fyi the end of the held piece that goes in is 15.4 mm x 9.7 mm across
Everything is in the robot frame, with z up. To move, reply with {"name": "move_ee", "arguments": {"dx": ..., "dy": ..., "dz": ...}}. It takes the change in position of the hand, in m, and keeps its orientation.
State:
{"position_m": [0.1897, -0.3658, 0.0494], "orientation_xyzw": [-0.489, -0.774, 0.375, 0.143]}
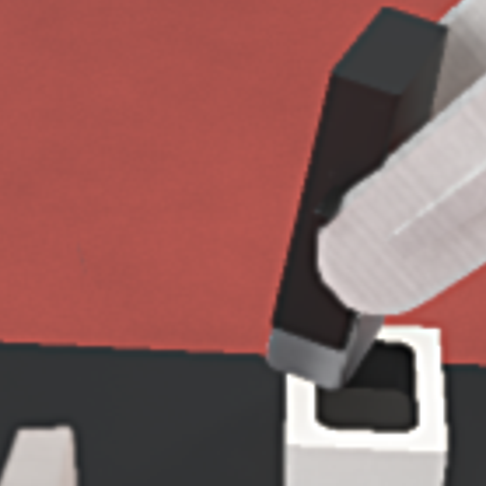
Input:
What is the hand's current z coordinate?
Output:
0.0494
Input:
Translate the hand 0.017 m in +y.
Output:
{"name": "move_ee", "arguments": {"dx": 0.0000, "dy": 0.0170, "dz": 0.0000}}
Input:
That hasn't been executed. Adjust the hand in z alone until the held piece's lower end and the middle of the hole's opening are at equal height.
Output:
{"name": "move_ee", "arguments": {"dx": 0.0000, "dy": 0.0000, "dz": -0.0027}}
